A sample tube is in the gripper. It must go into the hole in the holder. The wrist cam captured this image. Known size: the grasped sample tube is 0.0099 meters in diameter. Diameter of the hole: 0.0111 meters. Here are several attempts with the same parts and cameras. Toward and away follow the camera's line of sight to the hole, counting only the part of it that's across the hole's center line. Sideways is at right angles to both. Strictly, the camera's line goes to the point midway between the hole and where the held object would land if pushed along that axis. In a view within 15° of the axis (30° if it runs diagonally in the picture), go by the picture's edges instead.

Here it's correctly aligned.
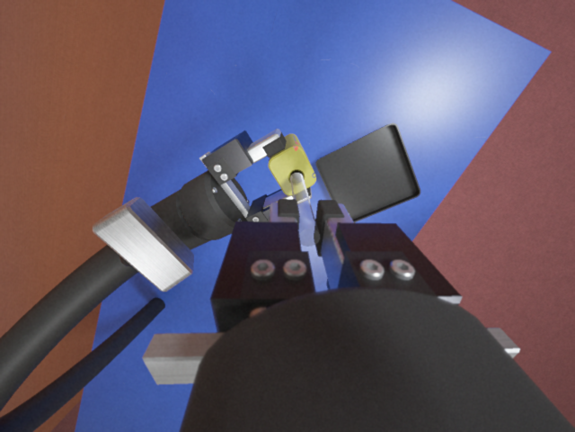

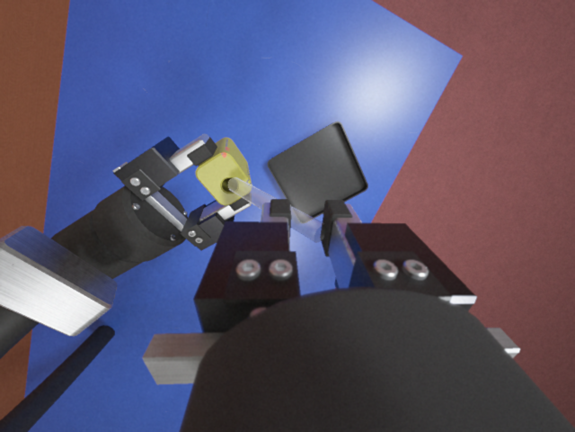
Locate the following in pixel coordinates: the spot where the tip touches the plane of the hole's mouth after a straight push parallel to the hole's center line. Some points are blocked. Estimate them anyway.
x=233, y=180

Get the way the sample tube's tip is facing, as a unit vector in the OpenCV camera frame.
[-0.70, -0.38, 0.61]

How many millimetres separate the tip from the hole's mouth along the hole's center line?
7 mm

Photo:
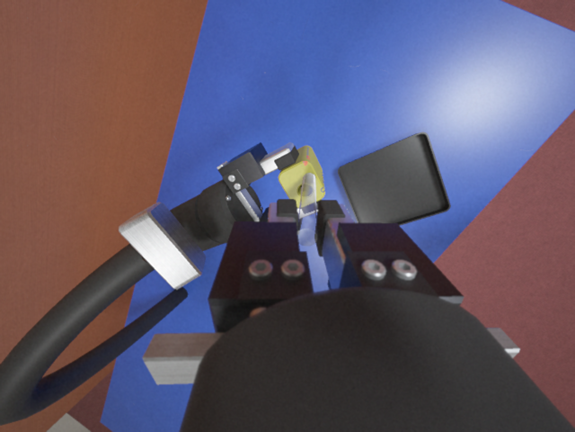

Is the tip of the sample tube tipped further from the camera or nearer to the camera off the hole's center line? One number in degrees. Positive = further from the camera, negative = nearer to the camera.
0

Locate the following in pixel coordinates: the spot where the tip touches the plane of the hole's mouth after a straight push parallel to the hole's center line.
x=309, y=178

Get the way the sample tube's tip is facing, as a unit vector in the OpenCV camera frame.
[0.10, -0.49, 0.87]

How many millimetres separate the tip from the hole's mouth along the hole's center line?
0 mm

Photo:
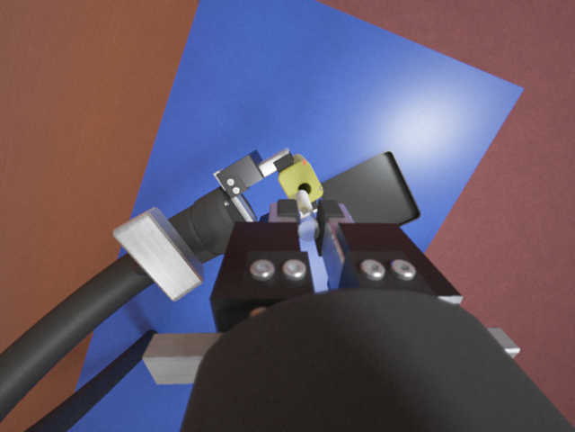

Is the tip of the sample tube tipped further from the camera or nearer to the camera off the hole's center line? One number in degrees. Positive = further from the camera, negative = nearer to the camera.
6

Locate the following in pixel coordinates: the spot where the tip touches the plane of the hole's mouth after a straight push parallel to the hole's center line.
x=300, y=193

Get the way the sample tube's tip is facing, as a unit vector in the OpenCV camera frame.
[0.02, -0.28, 0.96]

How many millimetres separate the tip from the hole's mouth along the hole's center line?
Can't tell exactly from this far: about 0 to 15 mm. A closer look would settle it.

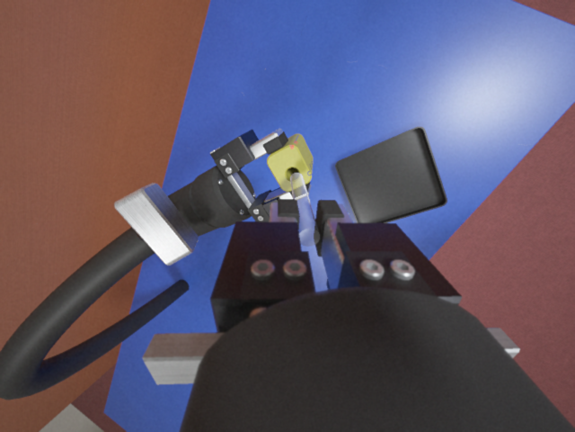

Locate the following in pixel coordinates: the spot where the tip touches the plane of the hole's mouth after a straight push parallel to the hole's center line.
x=298, y=173

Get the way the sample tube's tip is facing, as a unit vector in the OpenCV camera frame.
[-0.04, -0.49, 0.87]

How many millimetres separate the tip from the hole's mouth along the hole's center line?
13 mm

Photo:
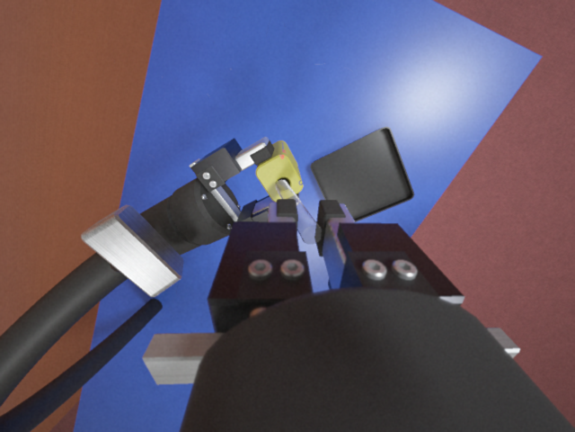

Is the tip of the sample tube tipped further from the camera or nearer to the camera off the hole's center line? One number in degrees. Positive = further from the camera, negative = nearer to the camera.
5

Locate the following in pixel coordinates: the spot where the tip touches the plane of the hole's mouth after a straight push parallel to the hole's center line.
x=281, y=183

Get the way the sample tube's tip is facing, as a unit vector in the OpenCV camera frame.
[-0.21, -0.40, 0.89]

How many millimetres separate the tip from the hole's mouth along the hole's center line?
5 mm

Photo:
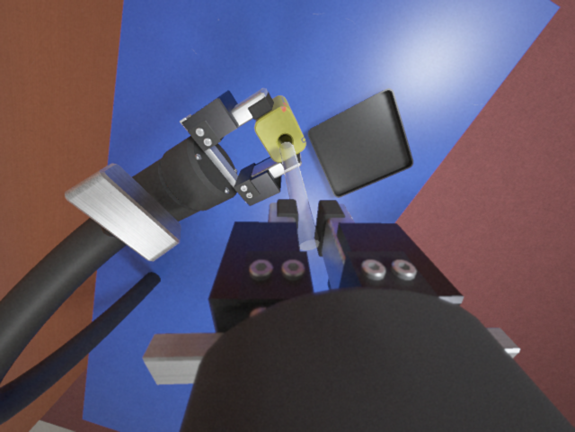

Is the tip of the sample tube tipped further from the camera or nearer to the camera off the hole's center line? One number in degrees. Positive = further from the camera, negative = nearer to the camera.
-17

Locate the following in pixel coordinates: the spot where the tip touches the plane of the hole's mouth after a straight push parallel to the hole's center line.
x=285, y=142

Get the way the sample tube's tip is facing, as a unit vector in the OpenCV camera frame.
[-0.15, -0.79, 0.60]

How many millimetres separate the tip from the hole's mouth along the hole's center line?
12 mm

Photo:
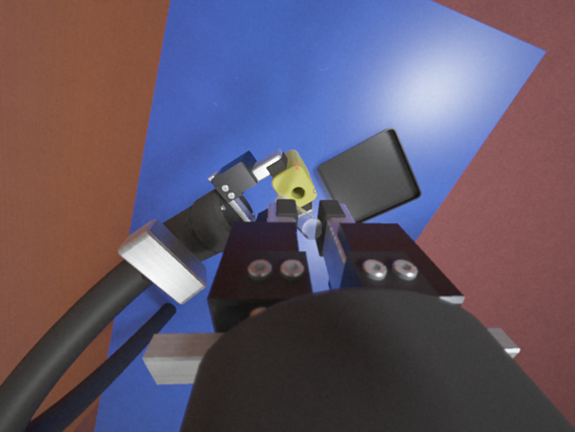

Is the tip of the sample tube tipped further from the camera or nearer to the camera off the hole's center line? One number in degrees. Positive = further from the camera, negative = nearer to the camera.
16

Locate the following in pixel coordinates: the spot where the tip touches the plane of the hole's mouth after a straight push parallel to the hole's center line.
x=280, y=195

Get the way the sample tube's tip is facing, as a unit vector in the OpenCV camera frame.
[-0.22, -0.21, 0.95]

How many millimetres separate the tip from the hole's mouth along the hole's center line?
11 mm
